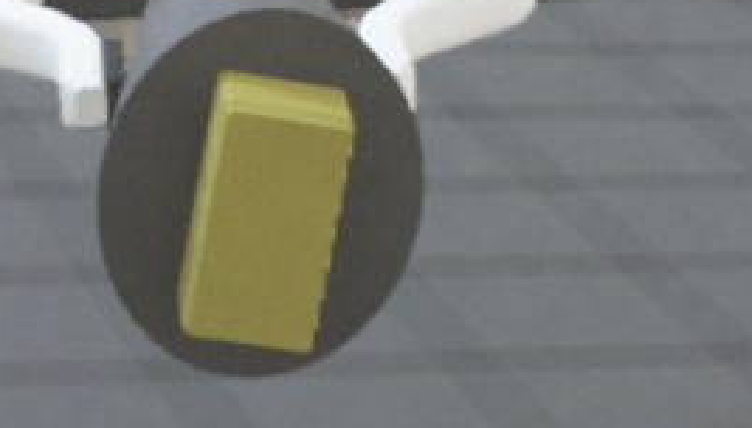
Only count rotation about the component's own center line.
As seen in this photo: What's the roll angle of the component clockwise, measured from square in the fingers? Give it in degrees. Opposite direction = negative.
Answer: 12.4

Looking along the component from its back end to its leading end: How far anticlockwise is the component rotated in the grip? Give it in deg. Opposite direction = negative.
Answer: 12.4

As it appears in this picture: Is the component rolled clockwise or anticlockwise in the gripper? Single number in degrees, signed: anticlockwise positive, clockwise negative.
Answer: -12.4

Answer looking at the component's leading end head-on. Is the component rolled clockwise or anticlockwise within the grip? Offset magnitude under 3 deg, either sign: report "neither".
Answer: clockwise
